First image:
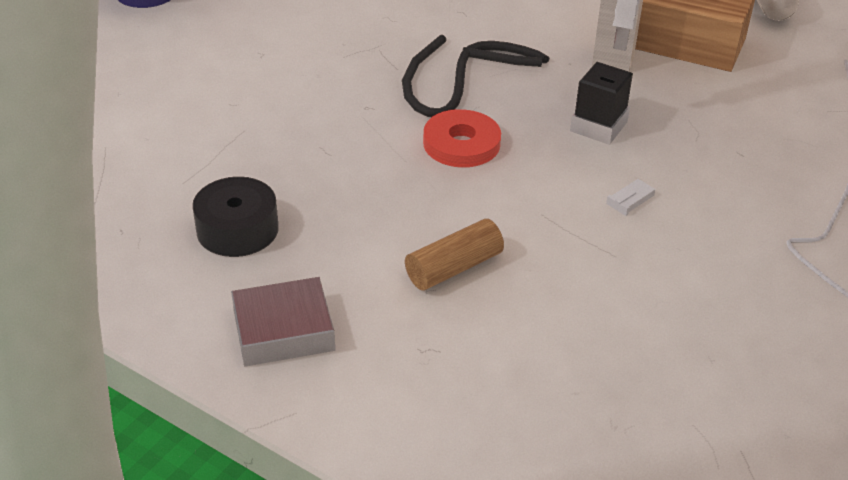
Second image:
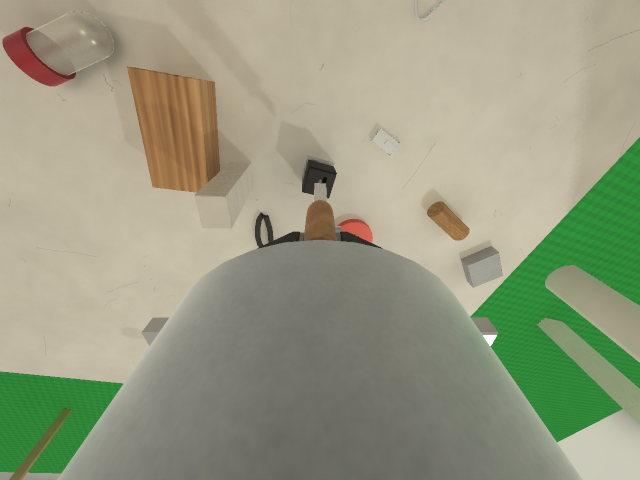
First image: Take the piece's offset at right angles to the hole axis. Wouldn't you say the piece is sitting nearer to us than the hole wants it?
No
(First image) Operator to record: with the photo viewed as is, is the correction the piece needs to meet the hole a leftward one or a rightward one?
Leftward
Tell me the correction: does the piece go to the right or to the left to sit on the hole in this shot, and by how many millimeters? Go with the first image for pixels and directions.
To the left, 4 millimeters
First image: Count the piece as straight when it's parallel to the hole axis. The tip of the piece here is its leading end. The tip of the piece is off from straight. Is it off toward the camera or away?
toward
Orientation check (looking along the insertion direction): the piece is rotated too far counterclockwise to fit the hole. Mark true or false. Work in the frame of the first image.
True
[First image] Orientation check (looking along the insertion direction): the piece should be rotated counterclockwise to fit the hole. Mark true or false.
False
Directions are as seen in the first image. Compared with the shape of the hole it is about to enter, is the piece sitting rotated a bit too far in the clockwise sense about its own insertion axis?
No
